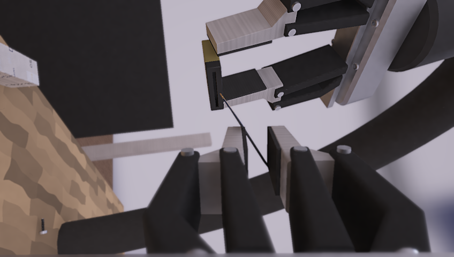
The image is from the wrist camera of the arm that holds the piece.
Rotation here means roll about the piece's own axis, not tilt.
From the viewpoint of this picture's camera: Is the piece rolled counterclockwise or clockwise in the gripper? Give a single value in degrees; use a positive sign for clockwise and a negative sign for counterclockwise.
-21
